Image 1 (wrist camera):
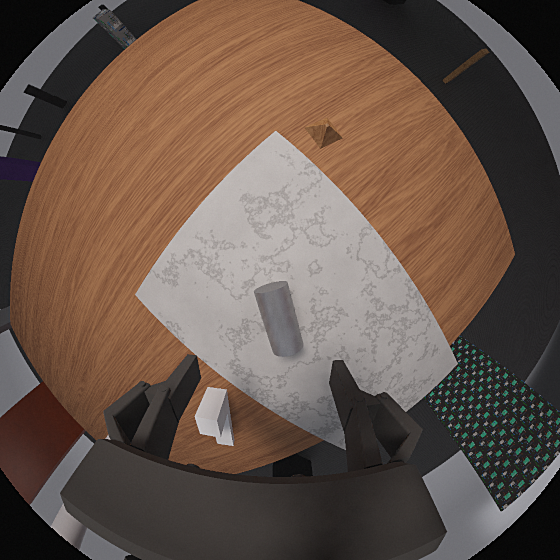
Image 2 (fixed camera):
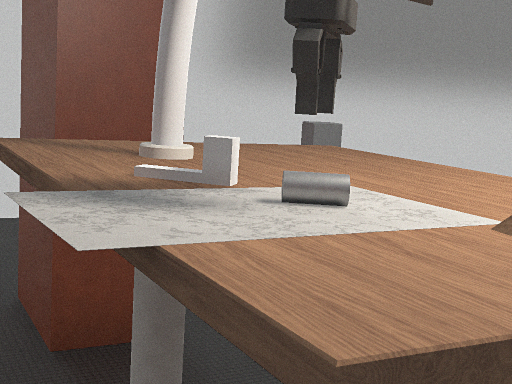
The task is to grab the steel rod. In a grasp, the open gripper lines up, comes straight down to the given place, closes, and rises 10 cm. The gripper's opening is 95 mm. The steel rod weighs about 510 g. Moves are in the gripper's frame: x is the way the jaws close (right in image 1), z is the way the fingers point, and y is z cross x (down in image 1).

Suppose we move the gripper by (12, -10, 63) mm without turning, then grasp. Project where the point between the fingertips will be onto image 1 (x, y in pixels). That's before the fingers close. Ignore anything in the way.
(281, 323)

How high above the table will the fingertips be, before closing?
34 mm

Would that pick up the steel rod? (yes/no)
no

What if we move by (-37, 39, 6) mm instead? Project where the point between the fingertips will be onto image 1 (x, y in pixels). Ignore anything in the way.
(221, 400)

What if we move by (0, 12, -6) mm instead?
(263, 390)

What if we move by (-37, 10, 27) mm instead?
(222, 359)

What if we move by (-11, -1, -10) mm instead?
(246, 380)
